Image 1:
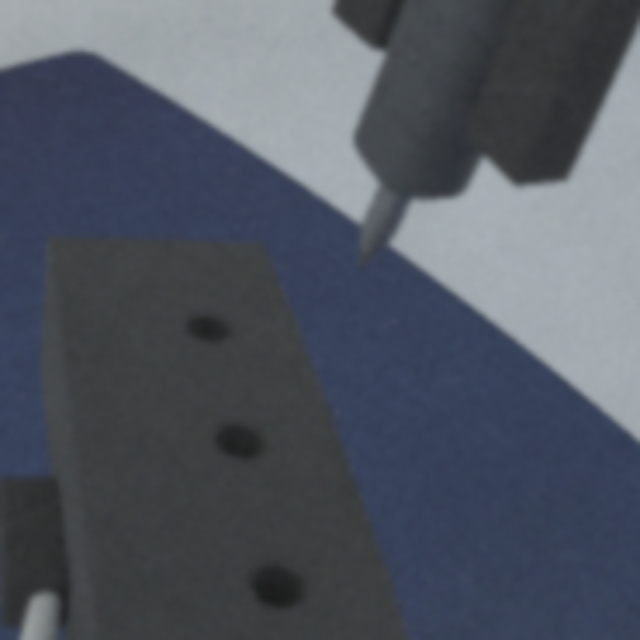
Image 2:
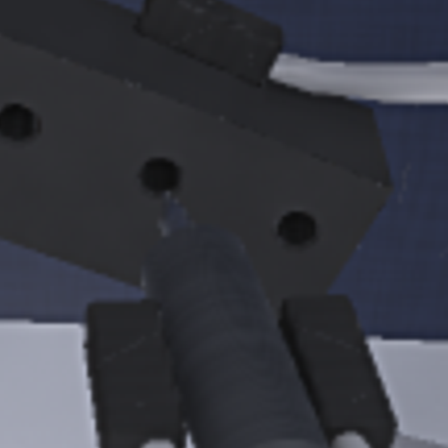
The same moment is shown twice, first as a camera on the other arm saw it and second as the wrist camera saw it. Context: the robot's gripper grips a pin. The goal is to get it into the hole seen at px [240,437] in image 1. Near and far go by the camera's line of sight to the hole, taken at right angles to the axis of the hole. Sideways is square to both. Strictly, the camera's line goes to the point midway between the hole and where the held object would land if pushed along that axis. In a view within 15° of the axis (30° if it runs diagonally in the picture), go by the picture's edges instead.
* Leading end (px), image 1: (360,267)
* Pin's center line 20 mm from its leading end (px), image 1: (427,123)
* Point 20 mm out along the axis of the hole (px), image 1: (273,295)
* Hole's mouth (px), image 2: (160,178)
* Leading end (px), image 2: (165,194)
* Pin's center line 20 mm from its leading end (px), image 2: (203,293)
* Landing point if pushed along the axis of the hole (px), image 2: (164,108)
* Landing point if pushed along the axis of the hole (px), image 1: (319,416)
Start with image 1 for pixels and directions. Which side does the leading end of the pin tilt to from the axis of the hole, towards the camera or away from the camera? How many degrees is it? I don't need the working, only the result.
9° away
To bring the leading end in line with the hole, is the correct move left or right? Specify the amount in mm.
8.3 mm left
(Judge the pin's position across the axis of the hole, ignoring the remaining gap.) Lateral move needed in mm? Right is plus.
-8.3 mm
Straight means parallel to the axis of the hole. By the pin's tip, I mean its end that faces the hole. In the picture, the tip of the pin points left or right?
left
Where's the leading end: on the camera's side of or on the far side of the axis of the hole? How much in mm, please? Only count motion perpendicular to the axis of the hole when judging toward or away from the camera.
7.8 mm to the far side
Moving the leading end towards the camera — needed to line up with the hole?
Yes
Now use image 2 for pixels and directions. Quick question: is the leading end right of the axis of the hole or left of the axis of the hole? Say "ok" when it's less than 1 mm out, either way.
ok
